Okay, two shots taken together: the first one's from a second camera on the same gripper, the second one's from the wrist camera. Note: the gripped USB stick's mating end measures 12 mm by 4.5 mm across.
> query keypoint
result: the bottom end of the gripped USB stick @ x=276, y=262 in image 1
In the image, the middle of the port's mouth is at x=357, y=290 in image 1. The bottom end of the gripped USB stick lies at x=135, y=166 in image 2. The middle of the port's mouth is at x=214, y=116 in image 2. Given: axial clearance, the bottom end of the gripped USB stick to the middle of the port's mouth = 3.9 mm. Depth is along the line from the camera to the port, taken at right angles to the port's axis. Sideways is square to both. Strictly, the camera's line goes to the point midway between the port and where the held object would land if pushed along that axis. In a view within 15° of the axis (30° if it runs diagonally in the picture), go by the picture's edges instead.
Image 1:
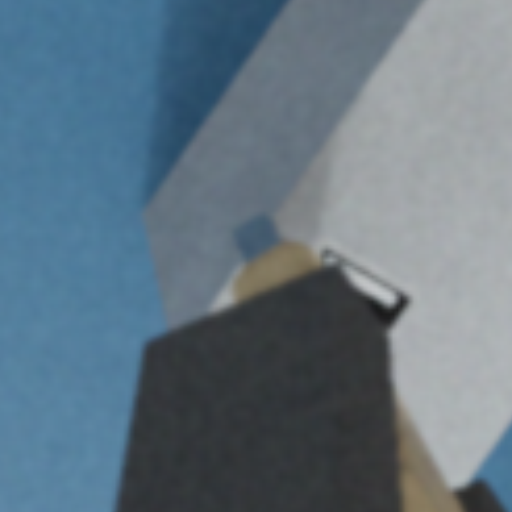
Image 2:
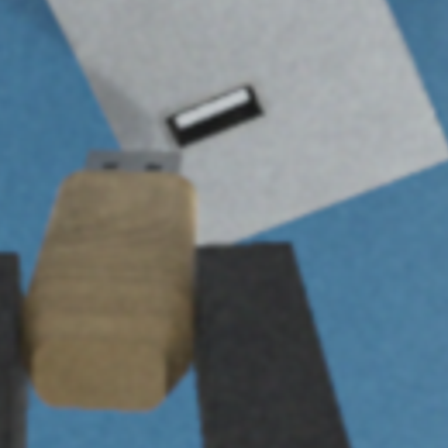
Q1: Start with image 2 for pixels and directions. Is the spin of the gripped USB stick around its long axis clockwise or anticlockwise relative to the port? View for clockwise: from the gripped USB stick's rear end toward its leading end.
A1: clockwise

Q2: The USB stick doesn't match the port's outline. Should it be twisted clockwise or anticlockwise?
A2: anticlockwise

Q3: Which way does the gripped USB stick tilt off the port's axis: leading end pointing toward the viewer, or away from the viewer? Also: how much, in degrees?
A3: 1 degree away

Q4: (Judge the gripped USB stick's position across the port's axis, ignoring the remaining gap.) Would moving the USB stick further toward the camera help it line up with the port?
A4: Yes

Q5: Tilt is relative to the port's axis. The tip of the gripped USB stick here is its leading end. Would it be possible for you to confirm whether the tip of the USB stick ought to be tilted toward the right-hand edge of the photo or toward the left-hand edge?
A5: It ought to be tilted toward the right-hand edge.

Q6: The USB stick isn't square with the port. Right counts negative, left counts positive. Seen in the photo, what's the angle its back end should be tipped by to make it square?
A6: 2°
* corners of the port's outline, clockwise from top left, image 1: x=325, y=246, x=413, y=298, x=388, y=333, x=300, y=282
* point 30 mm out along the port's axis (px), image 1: x=433, y=435
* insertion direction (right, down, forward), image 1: [-0.21, -0.21, 0.95]
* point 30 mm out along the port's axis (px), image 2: x=205, y=220
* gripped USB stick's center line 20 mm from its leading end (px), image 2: x=123, y=236
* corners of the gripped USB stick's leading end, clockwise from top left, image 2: x=88, y=148, x=182, y=150, x=182, y=183, x=88, y=181
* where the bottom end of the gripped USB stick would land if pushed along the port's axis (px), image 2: x=137, y=153
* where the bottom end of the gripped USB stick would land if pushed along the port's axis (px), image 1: x=270, y=247
